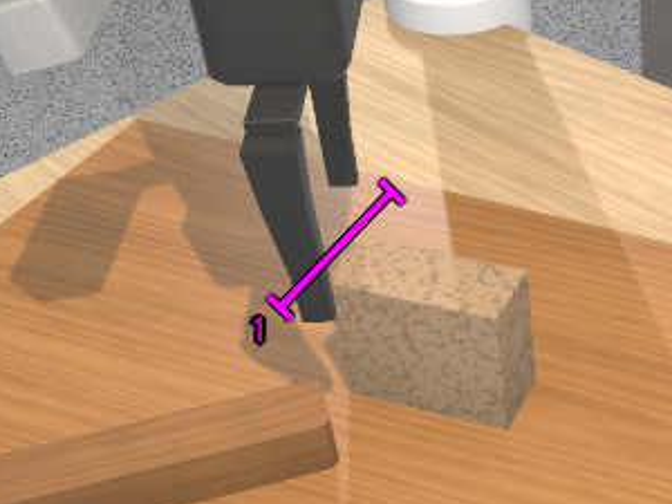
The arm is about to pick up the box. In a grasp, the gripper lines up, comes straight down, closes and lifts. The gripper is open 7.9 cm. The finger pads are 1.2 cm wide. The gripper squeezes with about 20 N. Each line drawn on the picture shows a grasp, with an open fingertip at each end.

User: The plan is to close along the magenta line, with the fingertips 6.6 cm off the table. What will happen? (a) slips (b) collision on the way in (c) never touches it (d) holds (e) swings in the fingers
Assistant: c
